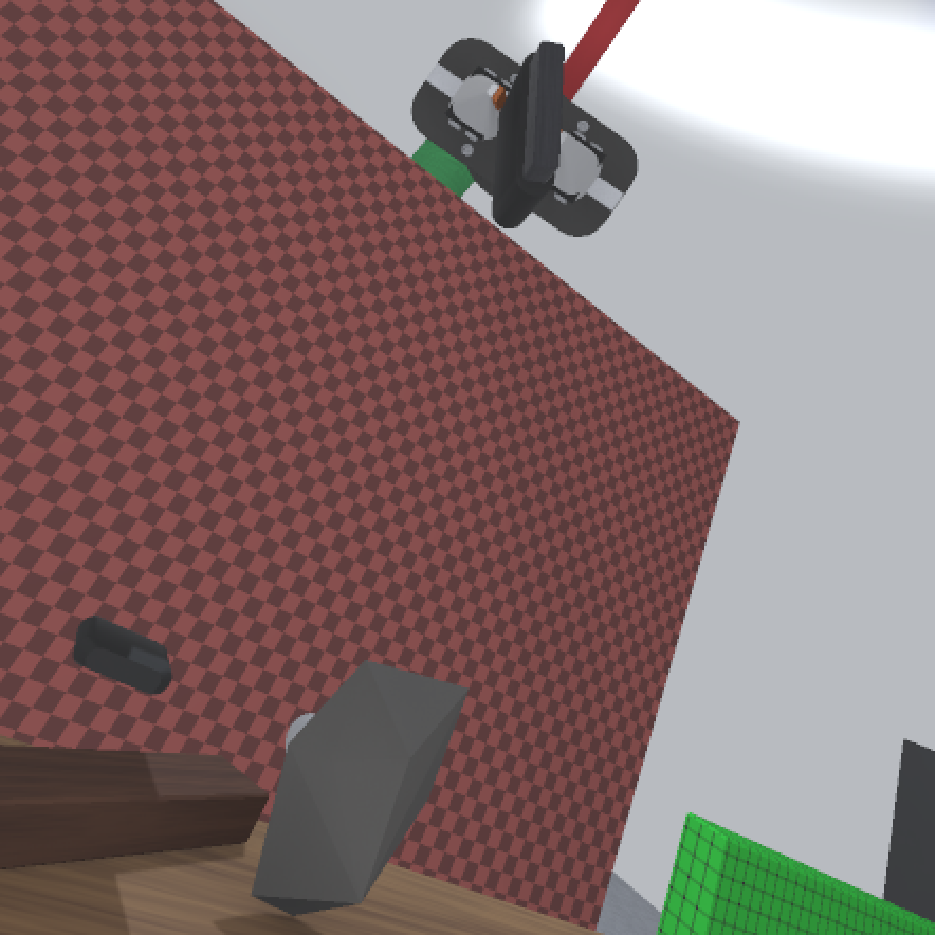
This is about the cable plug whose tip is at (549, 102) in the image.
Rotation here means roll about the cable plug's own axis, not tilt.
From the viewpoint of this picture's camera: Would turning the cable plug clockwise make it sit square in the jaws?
yes
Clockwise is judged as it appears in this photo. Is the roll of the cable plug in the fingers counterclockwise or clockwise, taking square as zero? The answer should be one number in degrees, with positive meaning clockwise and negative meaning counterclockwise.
-29.3
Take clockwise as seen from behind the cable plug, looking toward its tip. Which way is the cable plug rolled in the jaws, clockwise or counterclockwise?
clockwise
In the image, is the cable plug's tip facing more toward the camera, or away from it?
toward
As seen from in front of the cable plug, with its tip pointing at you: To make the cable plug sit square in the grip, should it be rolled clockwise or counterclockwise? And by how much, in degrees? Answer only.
29.3° clockwise
